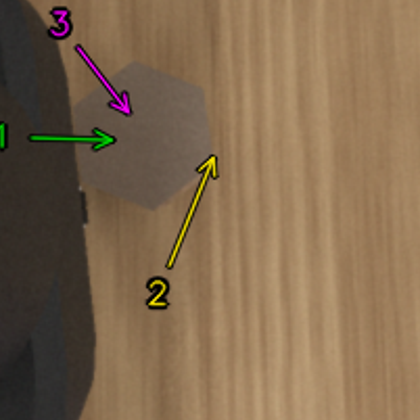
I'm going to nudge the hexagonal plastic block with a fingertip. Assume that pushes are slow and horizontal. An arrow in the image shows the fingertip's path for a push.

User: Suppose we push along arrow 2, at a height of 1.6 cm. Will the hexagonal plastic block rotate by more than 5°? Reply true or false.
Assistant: true
